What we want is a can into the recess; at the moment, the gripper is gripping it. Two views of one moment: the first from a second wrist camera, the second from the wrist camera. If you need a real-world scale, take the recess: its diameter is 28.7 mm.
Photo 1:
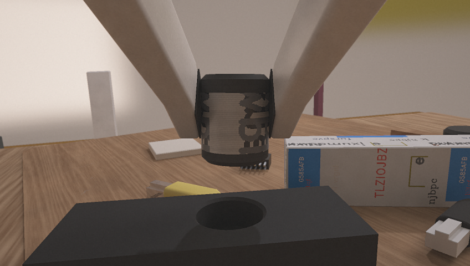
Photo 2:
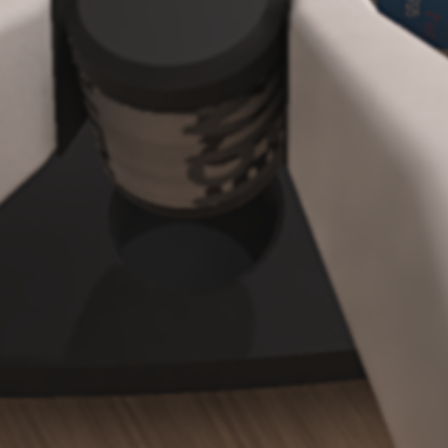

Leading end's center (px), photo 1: [234, 159]
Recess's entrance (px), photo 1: [229, 211]
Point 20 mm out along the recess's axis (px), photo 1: [227, 166]
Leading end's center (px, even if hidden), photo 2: [193, 144]
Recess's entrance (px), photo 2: [190, 209]
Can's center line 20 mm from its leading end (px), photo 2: [182, 62]
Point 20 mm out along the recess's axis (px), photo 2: [175, 152]
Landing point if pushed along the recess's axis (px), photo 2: [208, 210]
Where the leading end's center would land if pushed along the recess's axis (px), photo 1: [236, 211]

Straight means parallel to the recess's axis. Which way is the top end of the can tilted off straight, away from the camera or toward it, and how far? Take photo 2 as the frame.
Away from the camera, 3 degrees

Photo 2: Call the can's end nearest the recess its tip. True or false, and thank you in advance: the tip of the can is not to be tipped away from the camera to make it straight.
False

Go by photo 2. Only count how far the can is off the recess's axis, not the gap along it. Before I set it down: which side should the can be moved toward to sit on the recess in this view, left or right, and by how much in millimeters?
Left, 3 millimeters

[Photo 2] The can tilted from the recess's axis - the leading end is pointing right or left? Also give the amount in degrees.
Left, 3 deg

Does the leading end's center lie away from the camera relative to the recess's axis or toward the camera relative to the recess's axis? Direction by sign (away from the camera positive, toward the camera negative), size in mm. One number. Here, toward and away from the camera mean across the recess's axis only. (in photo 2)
-1

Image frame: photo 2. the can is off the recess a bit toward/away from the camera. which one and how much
toward, 1 mm

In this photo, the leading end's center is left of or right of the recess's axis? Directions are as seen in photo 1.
Right
